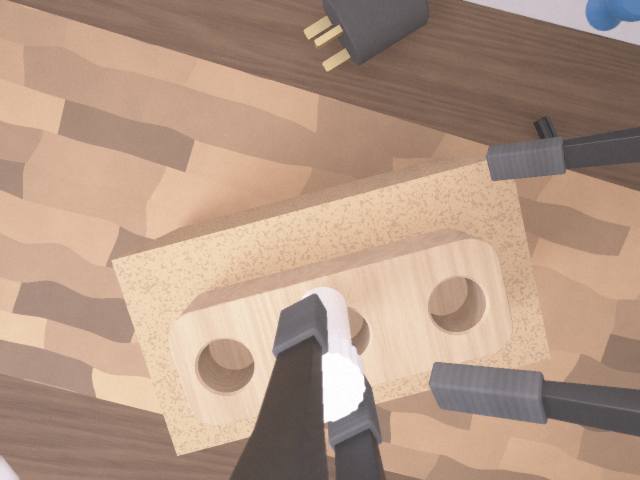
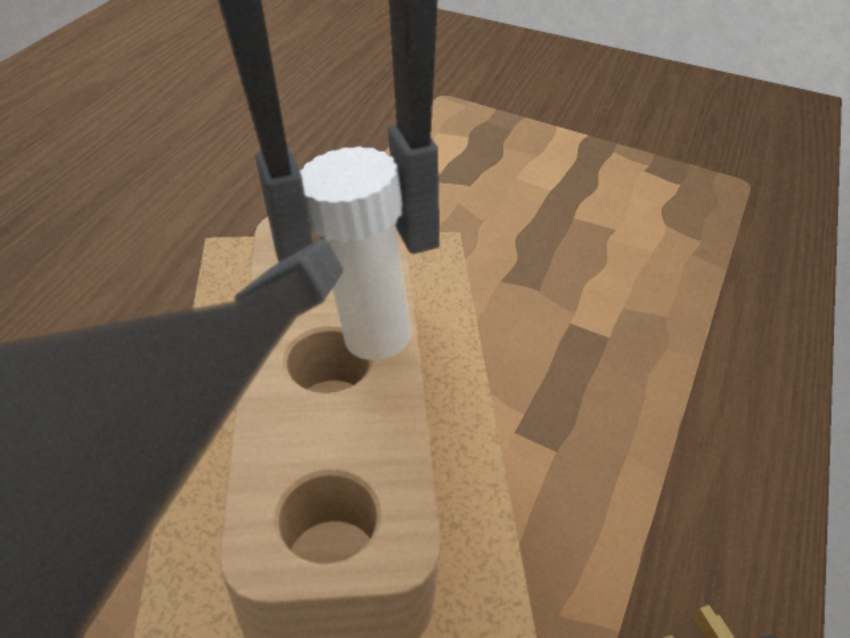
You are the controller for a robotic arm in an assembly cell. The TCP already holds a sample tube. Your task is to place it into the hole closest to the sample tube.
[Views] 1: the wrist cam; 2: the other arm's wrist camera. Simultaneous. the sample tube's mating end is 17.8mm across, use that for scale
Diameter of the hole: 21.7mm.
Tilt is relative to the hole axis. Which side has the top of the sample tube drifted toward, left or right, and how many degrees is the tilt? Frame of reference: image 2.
Left, 8°
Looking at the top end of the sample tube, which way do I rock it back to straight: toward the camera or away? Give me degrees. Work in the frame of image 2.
Toward the camera, 4°
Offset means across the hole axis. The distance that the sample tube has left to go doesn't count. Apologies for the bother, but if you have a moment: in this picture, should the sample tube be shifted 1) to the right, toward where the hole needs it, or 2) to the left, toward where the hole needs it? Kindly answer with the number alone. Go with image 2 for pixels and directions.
2
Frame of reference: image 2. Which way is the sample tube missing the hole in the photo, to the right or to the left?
It's missing it to the right.
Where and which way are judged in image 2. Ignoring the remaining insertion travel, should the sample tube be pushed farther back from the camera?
No.
